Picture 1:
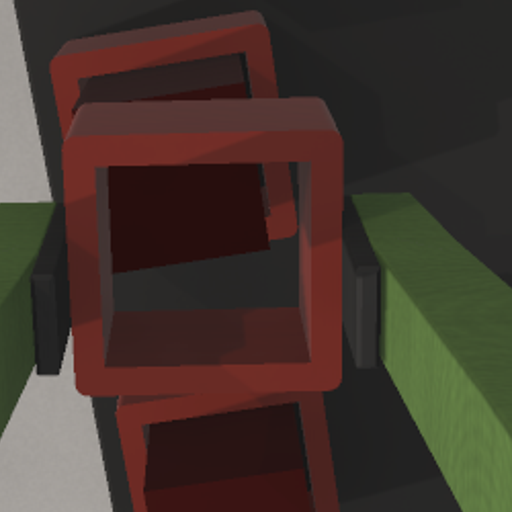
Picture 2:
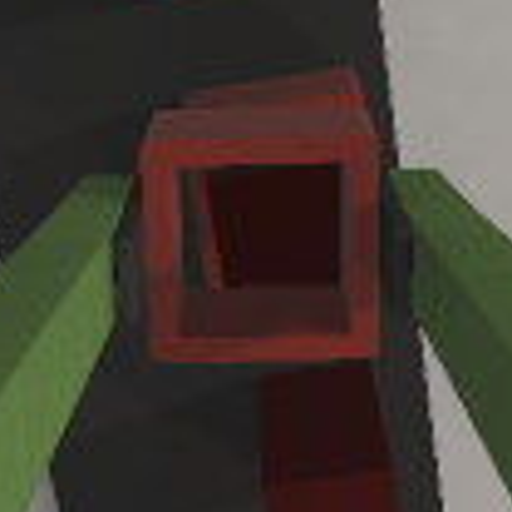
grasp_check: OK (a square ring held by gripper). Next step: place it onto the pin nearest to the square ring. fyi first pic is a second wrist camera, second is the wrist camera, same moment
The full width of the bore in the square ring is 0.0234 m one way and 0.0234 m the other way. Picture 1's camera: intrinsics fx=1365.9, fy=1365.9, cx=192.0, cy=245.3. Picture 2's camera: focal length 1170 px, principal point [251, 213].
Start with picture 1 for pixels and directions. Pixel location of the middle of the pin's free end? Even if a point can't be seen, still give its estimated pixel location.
[172, 180]

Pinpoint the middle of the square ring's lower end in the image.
[204, 220]

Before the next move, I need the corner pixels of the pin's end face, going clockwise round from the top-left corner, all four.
[71, 109], [244, 82], [270, 249], [102, 275]

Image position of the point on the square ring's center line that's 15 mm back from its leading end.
[205, 256]

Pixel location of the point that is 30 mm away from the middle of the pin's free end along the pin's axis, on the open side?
[165, 243]

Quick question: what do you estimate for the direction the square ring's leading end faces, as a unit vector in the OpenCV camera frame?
[0.00, -0.29, 0.96]

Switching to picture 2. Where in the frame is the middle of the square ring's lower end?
[261, 210]

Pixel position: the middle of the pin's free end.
[288, 237]

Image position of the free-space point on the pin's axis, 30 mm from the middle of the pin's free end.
[296, 320]

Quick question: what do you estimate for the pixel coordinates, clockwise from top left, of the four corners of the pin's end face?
[204, 179], [350, 156], [369, 292], [228, 314]

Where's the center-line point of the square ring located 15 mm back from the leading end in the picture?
[262, 243]

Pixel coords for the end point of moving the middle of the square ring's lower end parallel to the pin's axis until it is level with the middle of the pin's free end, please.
[261, 206]

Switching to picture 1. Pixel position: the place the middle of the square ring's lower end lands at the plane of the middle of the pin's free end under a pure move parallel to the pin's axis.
[204, 217]

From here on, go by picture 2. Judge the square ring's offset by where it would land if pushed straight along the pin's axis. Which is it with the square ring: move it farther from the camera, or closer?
Move it farther from the camera, 5 mm.

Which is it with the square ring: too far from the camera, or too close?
Too close to the camera, 5 mm.

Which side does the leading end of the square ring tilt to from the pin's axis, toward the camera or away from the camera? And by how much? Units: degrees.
Away, 1.7°

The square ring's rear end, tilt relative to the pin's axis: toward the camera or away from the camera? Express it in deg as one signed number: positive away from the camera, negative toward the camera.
-1.7

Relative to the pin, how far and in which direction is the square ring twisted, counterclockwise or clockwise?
It's twisted 7.8° clockwise.

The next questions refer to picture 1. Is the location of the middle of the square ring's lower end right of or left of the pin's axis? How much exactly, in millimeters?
Right, 4 mm

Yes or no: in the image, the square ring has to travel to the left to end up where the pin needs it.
Yes
